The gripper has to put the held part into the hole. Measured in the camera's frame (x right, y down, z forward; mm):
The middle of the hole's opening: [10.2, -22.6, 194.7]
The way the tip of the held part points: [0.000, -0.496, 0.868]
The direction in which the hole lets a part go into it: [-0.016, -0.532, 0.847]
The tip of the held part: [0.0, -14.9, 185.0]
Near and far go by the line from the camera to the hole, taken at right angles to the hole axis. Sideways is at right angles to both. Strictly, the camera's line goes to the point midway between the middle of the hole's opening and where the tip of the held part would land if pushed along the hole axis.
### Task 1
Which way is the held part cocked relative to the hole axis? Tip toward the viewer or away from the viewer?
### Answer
Away
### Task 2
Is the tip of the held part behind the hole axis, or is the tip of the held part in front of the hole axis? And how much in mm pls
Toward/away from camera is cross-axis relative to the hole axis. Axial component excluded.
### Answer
0.4 mm behind
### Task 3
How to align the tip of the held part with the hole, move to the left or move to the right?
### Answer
Right
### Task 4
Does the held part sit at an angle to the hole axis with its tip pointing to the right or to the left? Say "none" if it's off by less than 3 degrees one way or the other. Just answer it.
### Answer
none
